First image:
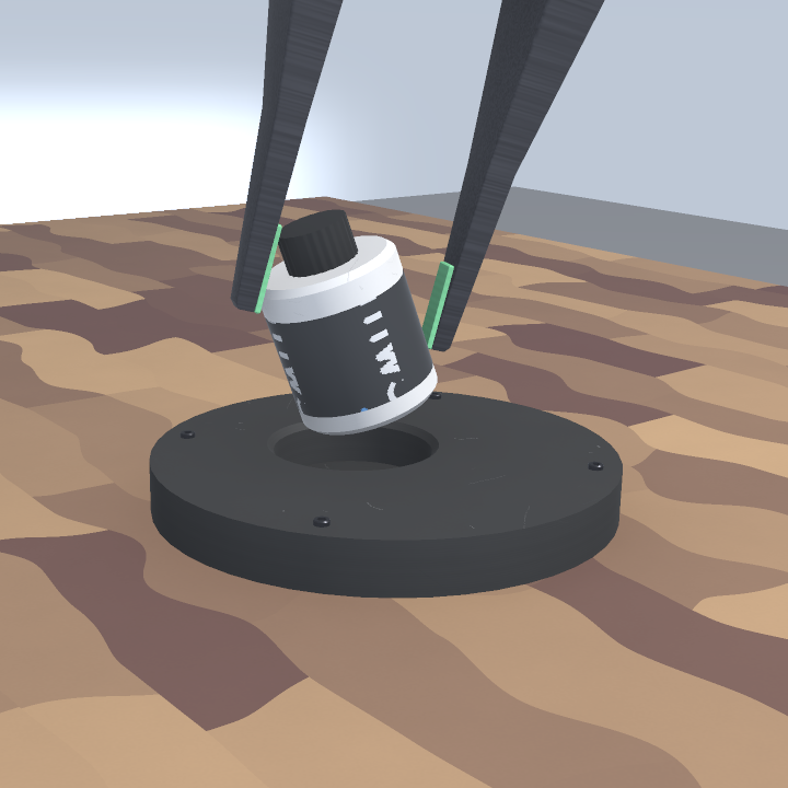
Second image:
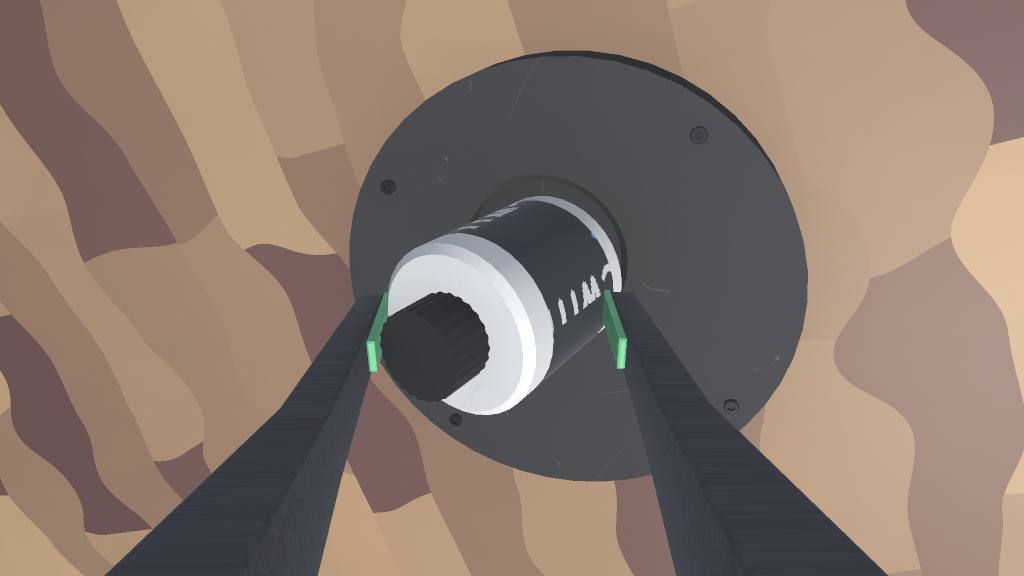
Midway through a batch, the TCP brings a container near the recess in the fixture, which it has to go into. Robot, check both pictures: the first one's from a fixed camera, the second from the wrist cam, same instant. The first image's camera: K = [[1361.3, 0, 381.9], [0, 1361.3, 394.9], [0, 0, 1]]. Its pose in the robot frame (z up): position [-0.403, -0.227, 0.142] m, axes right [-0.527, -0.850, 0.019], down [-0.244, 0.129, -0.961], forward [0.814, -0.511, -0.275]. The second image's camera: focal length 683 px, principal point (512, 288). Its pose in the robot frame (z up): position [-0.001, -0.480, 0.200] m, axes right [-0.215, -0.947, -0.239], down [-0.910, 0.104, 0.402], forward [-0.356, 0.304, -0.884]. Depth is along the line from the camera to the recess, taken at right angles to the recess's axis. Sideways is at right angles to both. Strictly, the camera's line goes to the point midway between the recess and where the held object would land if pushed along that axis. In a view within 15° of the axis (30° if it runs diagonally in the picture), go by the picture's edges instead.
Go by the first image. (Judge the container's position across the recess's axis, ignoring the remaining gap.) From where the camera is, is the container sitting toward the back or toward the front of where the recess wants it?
back

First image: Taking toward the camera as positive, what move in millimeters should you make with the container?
4.2 mm

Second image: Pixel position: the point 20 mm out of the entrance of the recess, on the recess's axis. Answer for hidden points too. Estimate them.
(524, 287)

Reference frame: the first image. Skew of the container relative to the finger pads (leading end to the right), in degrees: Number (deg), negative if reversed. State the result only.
34

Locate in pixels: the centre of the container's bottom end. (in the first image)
(371, 403)

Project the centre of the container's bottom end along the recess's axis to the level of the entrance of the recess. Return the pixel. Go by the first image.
(371, 438)

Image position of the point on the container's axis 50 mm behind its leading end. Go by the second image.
(442, 341)

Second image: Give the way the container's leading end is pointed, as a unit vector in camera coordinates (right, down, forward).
[0.55, -0.35, 0.76]

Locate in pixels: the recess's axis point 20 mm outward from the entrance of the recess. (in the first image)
(353, 378)

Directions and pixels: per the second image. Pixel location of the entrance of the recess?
(539, 260)

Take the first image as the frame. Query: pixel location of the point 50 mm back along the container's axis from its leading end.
(319, 251)

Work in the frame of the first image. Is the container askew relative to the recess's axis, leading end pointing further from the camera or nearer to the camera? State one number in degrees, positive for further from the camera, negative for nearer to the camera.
6

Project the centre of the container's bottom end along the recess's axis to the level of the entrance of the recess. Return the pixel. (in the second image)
(561, 254)

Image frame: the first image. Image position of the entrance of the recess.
(353, 442)

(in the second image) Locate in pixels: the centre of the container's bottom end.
(554, 268)

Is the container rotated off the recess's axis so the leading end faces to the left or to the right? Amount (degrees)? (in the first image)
Right, 18 degrees

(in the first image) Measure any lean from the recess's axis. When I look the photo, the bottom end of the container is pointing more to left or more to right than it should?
right
